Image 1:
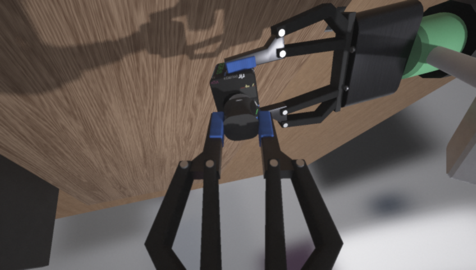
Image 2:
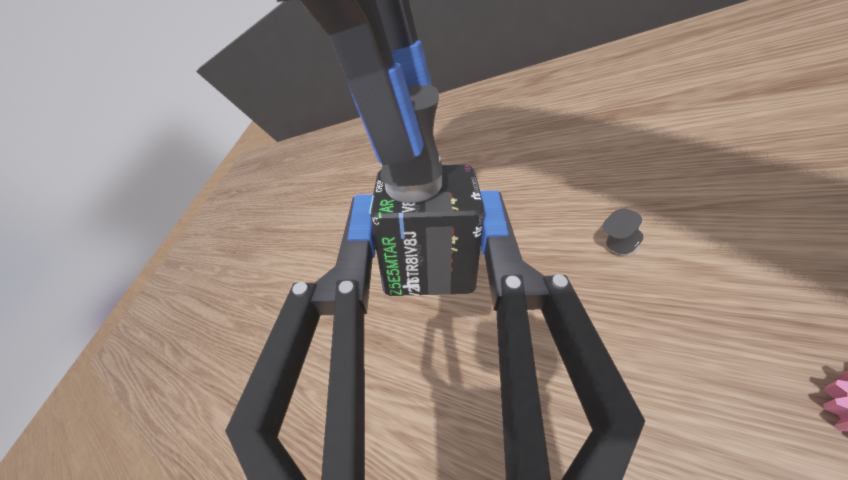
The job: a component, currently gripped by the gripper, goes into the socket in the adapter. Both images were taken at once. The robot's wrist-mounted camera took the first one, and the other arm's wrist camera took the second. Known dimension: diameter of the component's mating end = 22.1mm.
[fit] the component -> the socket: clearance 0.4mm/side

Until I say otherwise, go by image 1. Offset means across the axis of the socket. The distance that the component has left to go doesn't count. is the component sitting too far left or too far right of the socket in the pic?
too far right

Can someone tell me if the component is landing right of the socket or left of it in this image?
It's landing right of it.

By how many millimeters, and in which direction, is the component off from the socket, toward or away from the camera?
1.3 mm toward the camera

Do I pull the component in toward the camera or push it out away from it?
Push it out away from the camera, 1.3 mm.

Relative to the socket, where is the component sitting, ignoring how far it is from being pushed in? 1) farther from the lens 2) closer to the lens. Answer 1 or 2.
2

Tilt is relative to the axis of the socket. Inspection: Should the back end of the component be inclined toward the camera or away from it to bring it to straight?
The back end should be inclined 2° toward the camera.

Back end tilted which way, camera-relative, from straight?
Away from the camera.

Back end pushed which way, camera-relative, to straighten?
Toward the camera.
